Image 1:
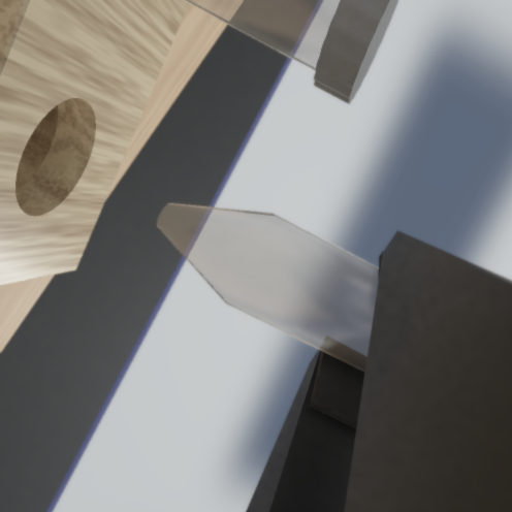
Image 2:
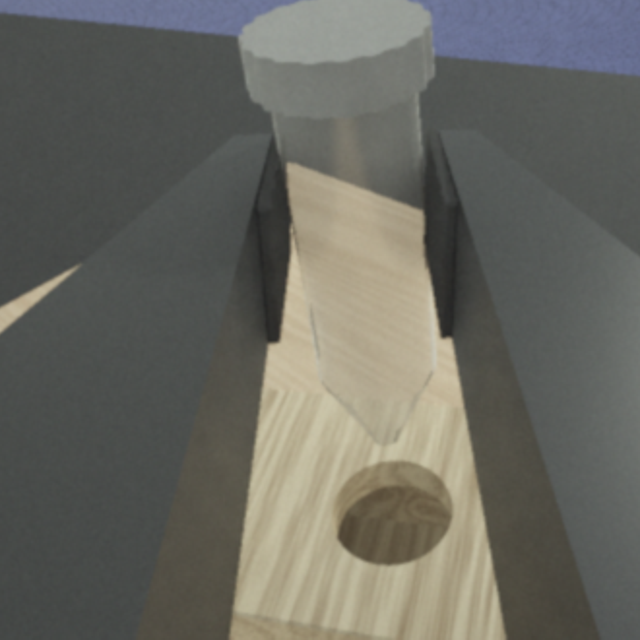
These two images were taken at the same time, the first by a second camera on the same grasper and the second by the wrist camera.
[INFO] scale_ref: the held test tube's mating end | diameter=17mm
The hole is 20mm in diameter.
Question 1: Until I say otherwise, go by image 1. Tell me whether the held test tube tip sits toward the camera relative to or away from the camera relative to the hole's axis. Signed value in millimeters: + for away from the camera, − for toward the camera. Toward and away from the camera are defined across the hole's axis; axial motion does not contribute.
-0.1
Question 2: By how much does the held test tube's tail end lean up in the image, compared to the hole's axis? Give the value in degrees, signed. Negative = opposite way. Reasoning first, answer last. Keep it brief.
Tip at (164,215)
30 mm back along its center line: (330,299)
If it were straight, that would be at (333,294)
The difference has a component of 5.4 px down in the image
At about 5.88 px/mm, that's 5.4 / 5.88 = 0.9 mm
Its tail end leans asin(0.9 / 30) = 2° that way, so its tip points up in the image
Final answer: -2
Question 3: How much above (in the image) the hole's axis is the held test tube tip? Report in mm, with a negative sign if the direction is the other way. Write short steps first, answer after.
Tip at (164,215), hole at (58,158)
Gap along the axis ≈ 17.7 mm
Pushed straight in, it lands at (55,164)
Its miss has a component of 6.5 px down in the image
Scale that way ≈ 6.38 px/mm
Offset = 6.5 / 6.38 = 1.0 mm
Final answer: -1.0
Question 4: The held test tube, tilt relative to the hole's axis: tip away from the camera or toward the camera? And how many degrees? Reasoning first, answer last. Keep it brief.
If it were straight, the held test tube would be seen about 75° from end-on
It's seen about 74° from end-on
Its tail end leans 75 - 74 = 1° toward the camera, so its tip points away from the camera
Final answer: 1° away
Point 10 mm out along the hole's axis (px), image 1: (120,187)
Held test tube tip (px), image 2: (386,434)
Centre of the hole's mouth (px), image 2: (391,509)
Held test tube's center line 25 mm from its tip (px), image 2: (370,308)
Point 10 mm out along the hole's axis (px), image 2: (385,467)
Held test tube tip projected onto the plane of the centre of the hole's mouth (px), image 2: (397,511)
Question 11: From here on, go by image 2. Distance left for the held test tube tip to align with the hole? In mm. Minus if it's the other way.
+0.9
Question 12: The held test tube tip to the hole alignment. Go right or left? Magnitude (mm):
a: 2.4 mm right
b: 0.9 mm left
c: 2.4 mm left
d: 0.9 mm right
b
